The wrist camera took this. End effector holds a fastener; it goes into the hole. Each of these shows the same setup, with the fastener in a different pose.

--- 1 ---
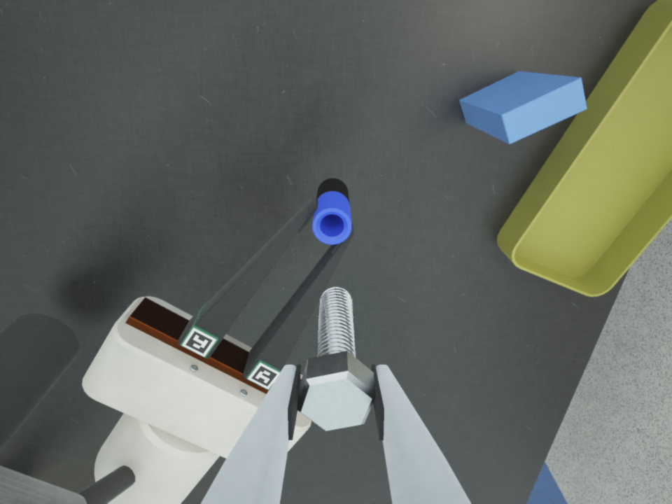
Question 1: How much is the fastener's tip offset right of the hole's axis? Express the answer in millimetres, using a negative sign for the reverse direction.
2.2
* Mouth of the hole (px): (331, 226)

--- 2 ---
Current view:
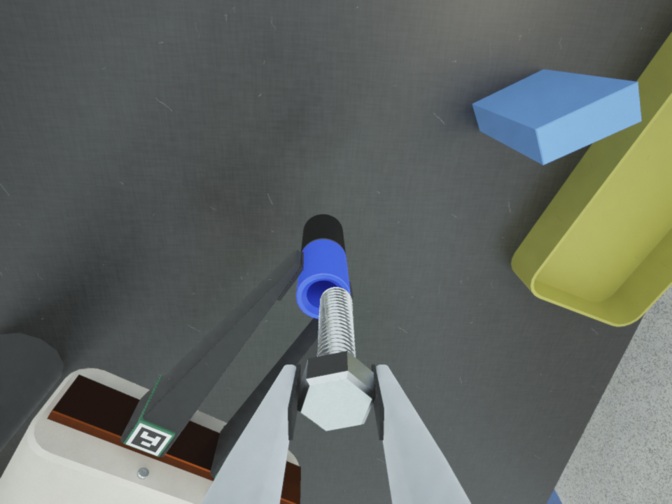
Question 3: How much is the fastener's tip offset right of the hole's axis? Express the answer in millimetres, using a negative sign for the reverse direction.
4.7
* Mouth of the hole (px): (323, 297)

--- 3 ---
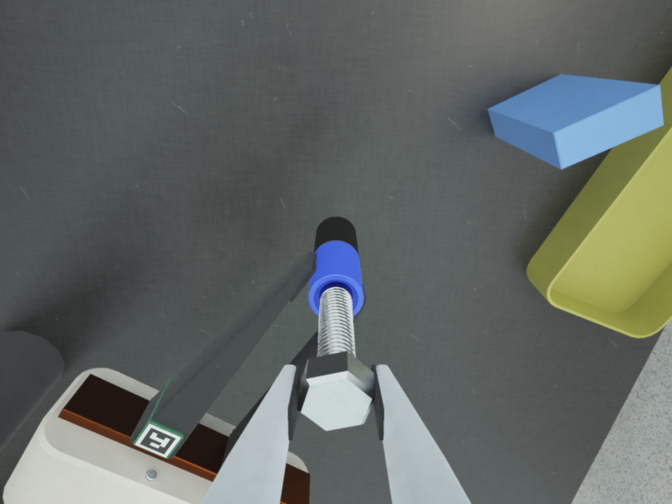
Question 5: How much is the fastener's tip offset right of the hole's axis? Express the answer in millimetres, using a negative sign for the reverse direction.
0.0
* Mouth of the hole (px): (336, 299)

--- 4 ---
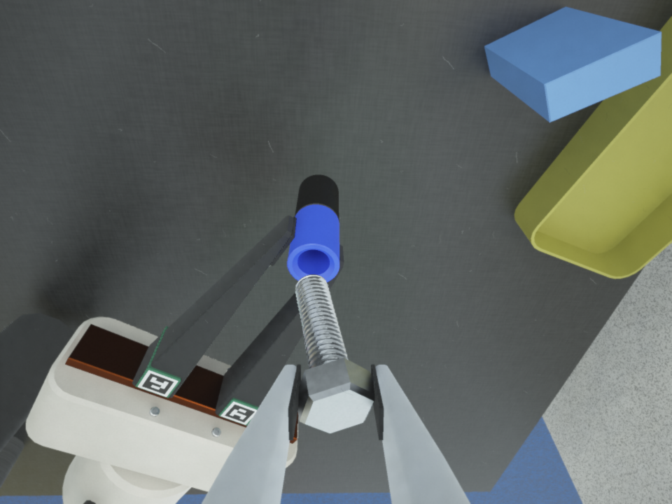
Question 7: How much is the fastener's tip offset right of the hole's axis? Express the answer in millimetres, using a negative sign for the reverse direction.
-0.2
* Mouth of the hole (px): (313, 265)

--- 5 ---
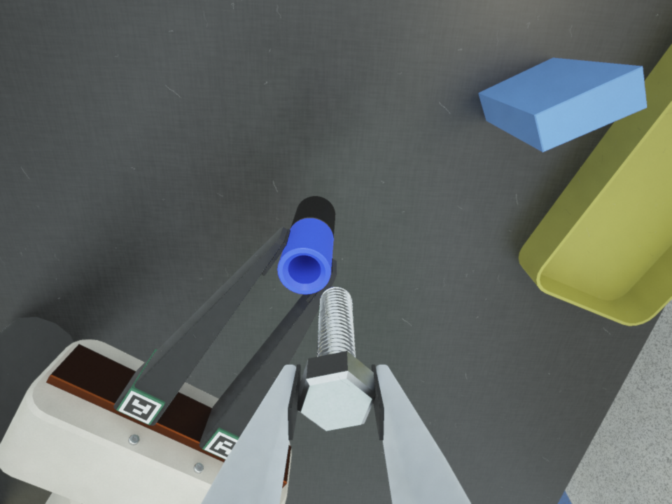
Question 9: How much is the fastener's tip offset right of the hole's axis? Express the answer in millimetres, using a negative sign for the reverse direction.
13.3
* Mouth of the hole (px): (304, 272)

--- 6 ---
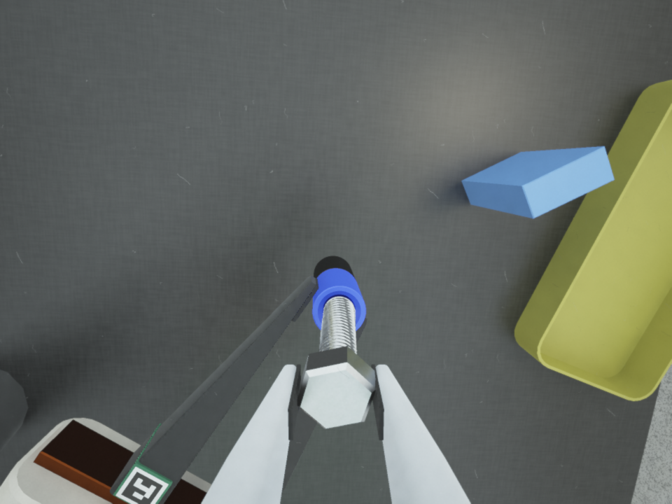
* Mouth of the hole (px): (339, 311)
